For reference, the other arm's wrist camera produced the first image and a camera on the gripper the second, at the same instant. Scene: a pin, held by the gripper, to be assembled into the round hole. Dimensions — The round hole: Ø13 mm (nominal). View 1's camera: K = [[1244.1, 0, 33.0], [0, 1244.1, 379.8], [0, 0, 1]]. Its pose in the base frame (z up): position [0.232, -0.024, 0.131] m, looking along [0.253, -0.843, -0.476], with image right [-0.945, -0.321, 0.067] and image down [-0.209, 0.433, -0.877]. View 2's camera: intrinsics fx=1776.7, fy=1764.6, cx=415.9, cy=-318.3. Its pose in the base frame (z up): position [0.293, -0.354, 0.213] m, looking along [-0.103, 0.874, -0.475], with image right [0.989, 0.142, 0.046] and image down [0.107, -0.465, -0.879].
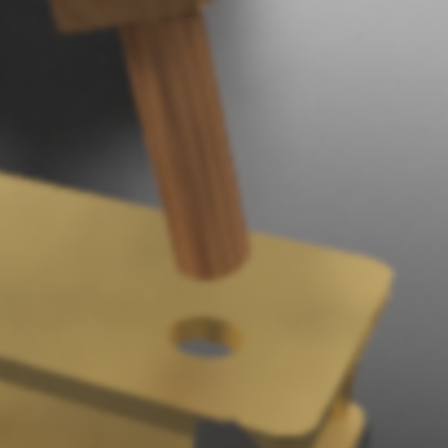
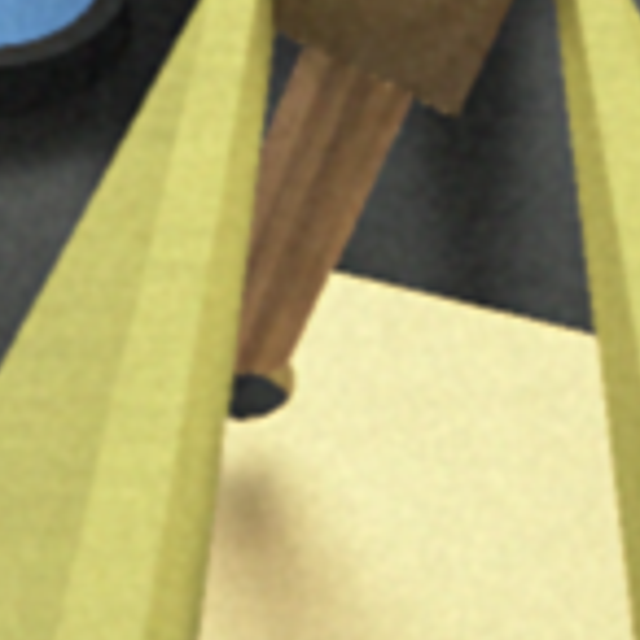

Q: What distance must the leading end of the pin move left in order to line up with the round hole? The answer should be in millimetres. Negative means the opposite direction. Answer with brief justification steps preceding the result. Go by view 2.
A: Tip at (241, 336), round hole at (241, 379)
Gap along the axis ≈ 10.9 mm
Pushed straight in, it lands at (237, 411)
Its miss has a component of 2.7 px left
Scale that way ≈ 8.61 px/mm
Offset = 2.7 / 8.61 = 0.3 mm
Answer: -0.3

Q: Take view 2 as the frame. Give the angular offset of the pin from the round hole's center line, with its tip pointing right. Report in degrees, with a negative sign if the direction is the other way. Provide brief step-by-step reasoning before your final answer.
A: Tip at (241, 336)
30 mm back along its center line: (331, 132)
If it were straight, that would be at (252, 117)
The difference has a component of 80.2 px right
At about 9.38 px/mm, that's 80.2 / 9.38 = 8.6 mm
Its rear end leans asin(8.6 / 30) = 17° that way, so its tip points left
Answer: -17

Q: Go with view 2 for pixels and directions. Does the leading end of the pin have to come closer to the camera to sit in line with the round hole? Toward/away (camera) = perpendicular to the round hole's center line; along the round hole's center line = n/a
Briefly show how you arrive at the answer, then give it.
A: View 2: tip at (241, 336), round hole at (241, 379)
View 1: tip at (215, 265), round hole at (206, 336)
Let g be the gap along the axis, d the offset away from view 2's camera, and s the offset to the right in view 2
s ≈ -0.3 mm
In view 2 it looks 4.5 mm out along the axis: 0.72 g + 0.69 d = 4.5
In view 1 it looks 11.9 mm out along the axis: 0.85 g - 0.53 d - 0.02 s = 11.9
Solving: g = 10.9 mm, d = -4.9 mm
Answer: No

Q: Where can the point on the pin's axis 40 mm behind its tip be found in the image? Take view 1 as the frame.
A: (164, 33)

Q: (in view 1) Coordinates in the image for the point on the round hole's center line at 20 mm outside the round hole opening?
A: (218, 230)

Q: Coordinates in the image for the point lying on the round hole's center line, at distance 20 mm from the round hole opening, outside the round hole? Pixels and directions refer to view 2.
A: (248, 243)

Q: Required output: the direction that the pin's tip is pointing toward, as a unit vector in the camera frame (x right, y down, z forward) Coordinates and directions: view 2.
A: [-0.36, 0.86, 0.35]

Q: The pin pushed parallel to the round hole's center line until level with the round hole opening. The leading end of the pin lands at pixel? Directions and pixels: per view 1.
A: (208, 321)
